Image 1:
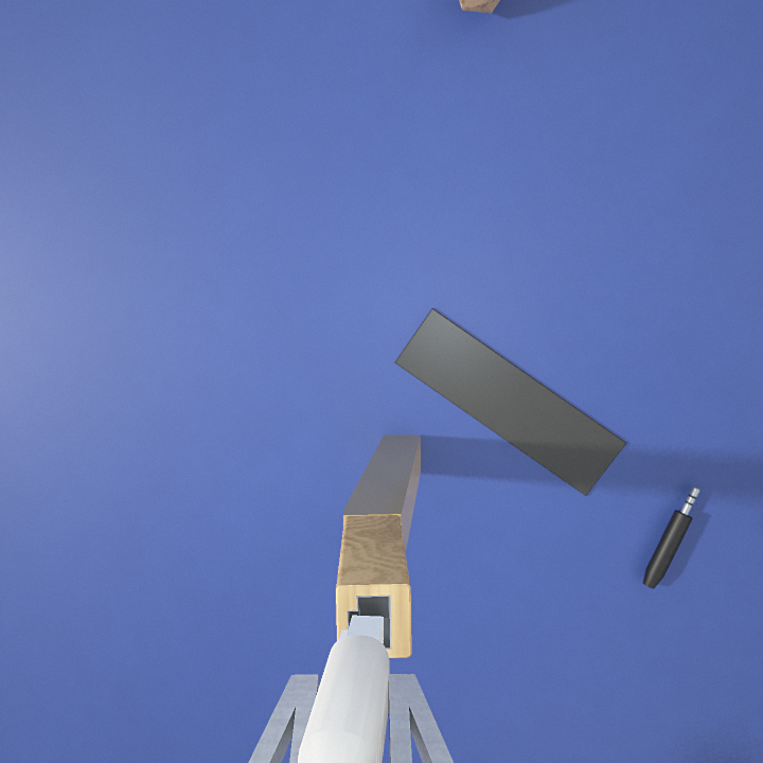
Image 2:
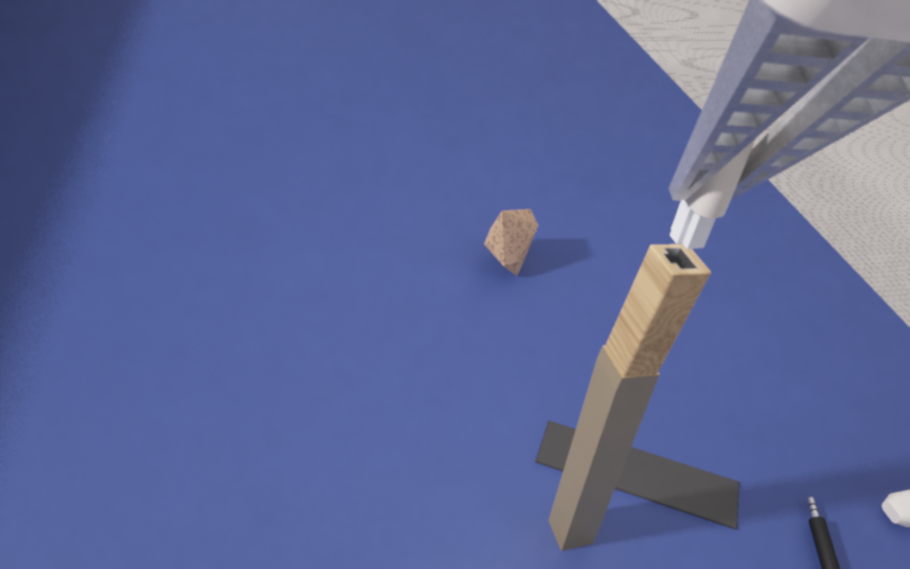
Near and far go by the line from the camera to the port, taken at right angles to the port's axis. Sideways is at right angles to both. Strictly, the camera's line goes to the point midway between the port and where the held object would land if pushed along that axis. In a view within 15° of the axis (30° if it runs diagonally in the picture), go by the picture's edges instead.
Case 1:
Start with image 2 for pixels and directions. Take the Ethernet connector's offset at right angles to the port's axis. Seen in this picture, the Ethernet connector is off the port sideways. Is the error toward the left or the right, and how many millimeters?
Toward the left, 1 mm
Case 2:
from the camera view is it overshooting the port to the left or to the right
to the left
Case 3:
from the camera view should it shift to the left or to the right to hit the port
to the right
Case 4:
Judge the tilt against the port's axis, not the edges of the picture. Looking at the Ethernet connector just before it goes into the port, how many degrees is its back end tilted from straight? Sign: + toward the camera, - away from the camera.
+4°
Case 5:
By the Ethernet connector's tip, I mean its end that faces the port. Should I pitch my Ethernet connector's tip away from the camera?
No.
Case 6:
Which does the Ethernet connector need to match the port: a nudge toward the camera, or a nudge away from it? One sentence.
It needs a nudge away from the camera.
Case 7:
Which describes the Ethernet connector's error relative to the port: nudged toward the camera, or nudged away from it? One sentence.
It's nudged toward the camera.
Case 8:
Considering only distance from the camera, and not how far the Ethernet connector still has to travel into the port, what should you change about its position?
Move it farther from the camera
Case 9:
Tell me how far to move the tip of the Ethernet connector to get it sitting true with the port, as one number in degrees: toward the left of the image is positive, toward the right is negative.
4°
